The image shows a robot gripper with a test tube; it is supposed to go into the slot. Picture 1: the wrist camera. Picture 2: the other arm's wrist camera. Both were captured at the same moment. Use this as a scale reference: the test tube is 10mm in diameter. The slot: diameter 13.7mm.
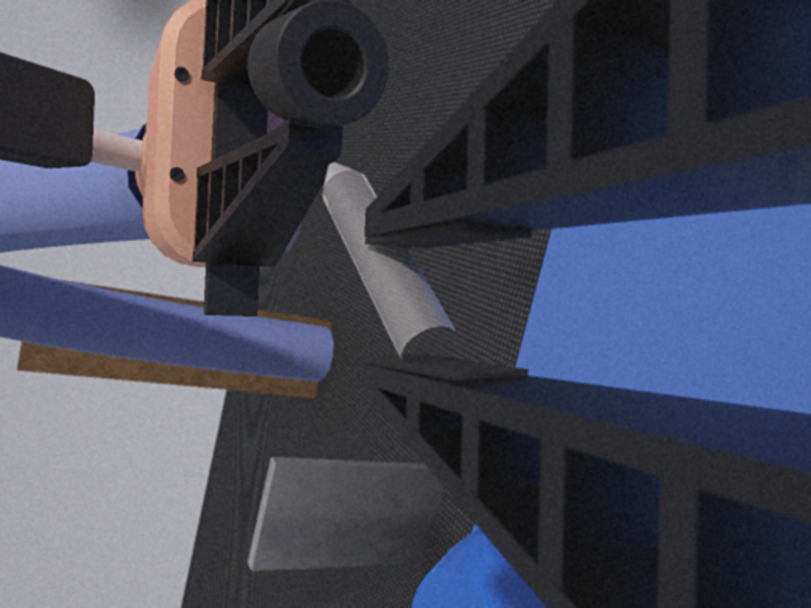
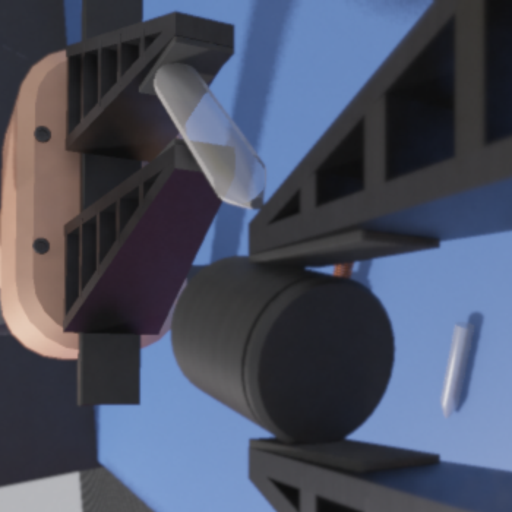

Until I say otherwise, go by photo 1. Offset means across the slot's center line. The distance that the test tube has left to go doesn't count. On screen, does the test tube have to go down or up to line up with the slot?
Up
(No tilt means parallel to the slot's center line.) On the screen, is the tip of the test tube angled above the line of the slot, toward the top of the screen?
Yes
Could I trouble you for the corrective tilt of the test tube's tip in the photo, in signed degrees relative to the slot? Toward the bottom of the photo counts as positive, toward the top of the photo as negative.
+27°
